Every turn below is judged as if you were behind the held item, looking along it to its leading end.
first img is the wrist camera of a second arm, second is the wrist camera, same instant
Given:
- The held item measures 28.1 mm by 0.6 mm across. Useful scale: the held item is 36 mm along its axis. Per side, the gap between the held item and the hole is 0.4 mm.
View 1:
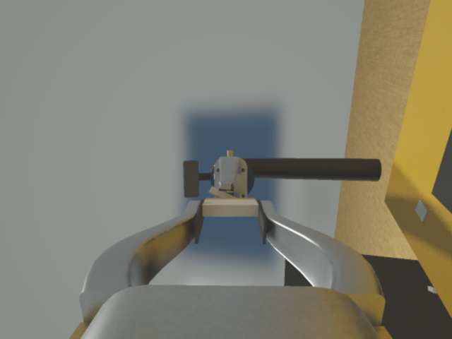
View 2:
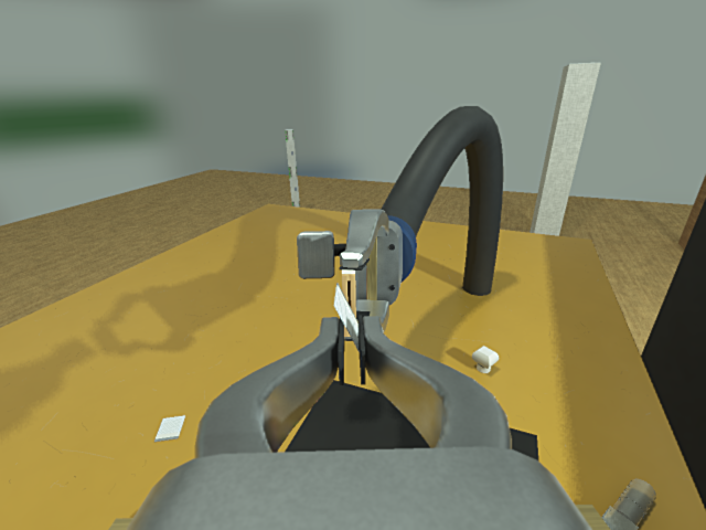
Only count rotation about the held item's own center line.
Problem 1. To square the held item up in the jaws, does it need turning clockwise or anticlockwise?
Clockwise
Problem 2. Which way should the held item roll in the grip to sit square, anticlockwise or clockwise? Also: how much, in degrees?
Clockwise, 25°
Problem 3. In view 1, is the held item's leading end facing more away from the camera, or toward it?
Toward
